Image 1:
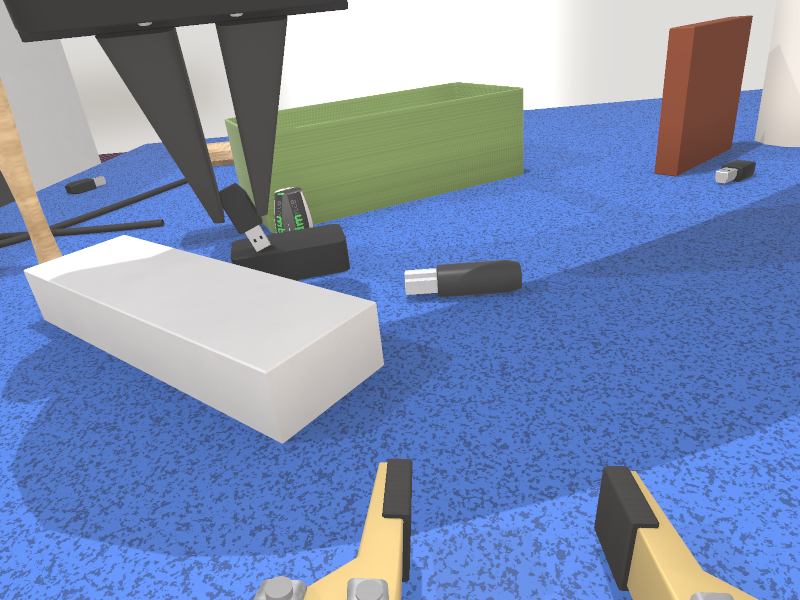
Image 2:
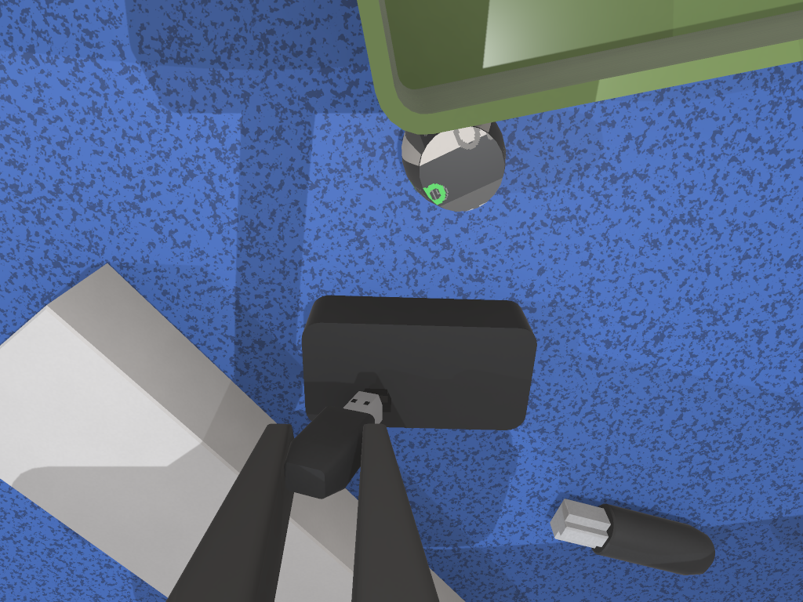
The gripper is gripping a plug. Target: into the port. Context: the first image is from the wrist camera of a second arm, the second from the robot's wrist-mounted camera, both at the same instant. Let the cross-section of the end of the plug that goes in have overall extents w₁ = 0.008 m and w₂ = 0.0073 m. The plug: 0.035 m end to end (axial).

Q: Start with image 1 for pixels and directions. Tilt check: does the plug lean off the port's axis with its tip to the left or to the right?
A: right
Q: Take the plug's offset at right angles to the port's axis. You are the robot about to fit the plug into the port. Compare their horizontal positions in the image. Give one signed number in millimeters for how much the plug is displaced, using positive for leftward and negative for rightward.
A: +1.8 mm
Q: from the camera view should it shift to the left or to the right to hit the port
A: to the right
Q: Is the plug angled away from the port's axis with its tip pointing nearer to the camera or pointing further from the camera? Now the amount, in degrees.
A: 8° nearer
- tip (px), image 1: (263, 247)
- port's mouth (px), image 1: (267, 248)
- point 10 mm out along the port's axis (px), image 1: (263, 230)
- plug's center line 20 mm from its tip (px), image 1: (243, 213)
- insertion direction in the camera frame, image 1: [0.10, 0.89, 0.44]
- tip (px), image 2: (368, 404)
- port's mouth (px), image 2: (375, 400)
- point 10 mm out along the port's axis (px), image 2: (374, 423)
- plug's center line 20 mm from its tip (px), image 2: (336, 443)
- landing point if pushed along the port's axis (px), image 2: (369, 401)
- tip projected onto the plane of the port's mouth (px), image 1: (264, 249)
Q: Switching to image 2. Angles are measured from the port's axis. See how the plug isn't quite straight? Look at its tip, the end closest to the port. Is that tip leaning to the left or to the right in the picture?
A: Right
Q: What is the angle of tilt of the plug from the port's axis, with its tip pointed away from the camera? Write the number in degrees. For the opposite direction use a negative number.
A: 6
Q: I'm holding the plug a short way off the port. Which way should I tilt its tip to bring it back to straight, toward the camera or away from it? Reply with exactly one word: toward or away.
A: toward
